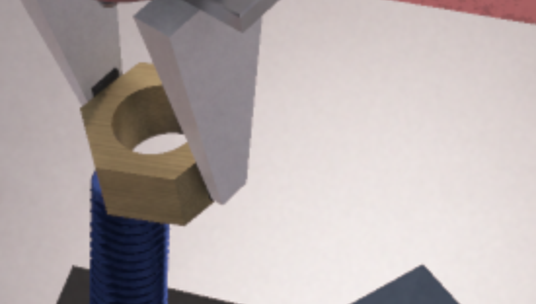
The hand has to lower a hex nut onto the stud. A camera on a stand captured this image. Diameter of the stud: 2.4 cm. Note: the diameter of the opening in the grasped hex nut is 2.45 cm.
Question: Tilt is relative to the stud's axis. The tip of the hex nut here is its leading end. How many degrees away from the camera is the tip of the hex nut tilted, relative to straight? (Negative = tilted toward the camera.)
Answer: 6.0°
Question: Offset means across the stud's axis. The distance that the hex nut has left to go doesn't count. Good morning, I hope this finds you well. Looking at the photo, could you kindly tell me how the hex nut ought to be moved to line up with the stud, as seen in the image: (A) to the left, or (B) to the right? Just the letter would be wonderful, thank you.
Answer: A
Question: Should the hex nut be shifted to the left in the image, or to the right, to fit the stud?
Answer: It should be shifted to the left.
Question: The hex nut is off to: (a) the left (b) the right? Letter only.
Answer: b
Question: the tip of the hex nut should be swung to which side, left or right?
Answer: left
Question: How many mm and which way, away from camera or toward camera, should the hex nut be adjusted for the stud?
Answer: 7.5 mm away from the camera.
